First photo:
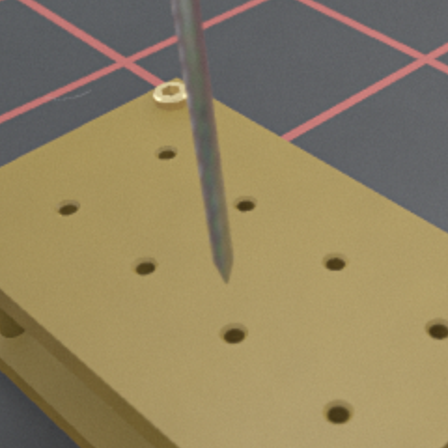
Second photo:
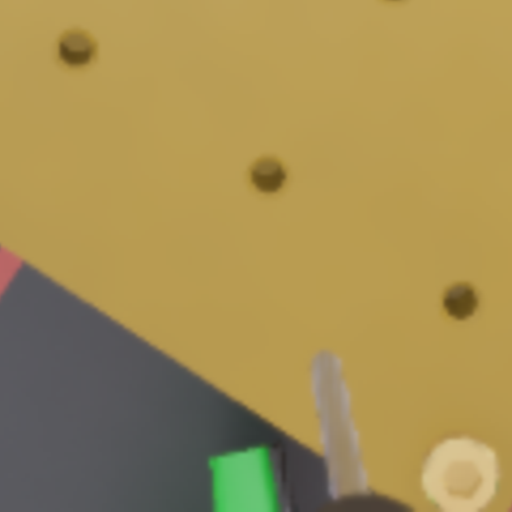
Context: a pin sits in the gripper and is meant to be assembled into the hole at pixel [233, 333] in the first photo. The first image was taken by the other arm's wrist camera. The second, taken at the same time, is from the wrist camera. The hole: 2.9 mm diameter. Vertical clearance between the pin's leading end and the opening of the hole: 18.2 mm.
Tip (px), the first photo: (226, 283)
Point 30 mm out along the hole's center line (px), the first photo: (205, 149)
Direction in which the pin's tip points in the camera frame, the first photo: [0.01, 0.66, 0.75]
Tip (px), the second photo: (322, 351)
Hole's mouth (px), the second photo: (268, 178)
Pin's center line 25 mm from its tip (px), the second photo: (346, 474)
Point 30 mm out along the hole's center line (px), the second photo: (285, 289)
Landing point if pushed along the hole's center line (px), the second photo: (309, 278)
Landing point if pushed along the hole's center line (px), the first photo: (242, 384)
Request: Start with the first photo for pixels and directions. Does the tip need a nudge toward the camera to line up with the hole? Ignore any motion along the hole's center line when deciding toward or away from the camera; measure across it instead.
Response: No
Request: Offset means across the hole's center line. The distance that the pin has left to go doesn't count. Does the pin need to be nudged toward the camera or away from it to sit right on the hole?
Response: Away from it
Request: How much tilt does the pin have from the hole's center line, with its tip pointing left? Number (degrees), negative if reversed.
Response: 0.3
